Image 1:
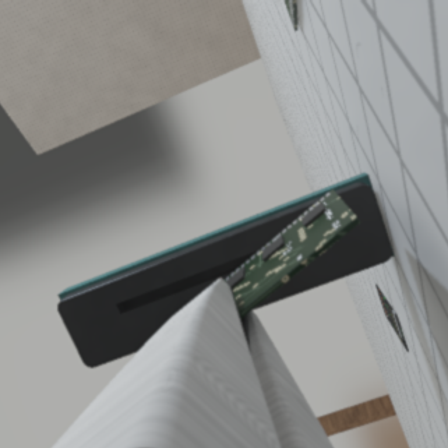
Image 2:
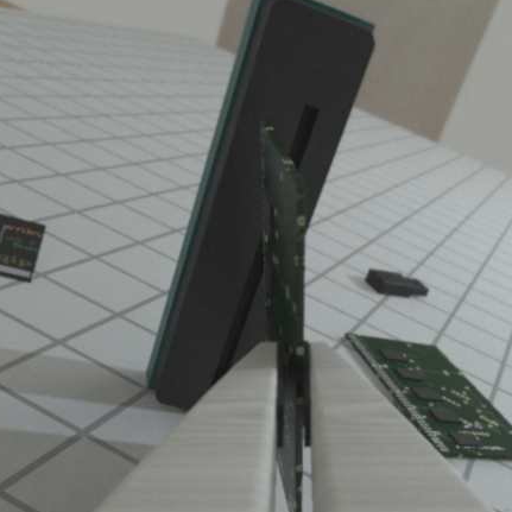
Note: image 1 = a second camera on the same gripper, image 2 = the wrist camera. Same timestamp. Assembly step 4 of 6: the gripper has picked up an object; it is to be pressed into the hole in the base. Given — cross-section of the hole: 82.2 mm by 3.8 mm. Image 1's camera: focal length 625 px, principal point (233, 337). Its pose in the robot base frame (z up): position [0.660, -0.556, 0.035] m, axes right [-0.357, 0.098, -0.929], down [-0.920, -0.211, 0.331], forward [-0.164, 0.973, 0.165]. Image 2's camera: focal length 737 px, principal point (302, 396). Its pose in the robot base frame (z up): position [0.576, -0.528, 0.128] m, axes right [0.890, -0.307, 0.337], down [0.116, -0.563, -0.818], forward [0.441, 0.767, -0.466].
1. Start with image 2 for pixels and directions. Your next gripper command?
Twist the object 19.5° clockwise, as seen from its rear end. Then push it straight in.
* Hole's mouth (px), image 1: (230, 266)
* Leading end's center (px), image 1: (229, 278)
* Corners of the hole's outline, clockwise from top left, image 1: (115, 304), (349, 215), (353, 226), (120, 314)
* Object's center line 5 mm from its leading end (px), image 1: (228, 283)
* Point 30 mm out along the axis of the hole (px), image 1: (224, 288)
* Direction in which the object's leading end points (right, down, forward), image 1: [0.04, -0.34, 0.94]
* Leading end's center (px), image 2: (267, 286)
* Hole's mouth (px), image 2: (260, 260)
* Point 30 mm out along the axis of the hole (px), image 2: (280, 311)
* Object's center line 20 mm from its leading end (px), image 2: (278, 322)
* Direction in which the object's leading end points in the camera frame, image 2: [-0.17, -0.54, 0.82]
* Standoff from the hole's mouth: 15.7 mm
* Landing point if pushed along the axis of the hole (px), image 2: (257, 261)
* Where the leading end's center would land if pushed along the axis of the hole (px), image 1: (232, 268)
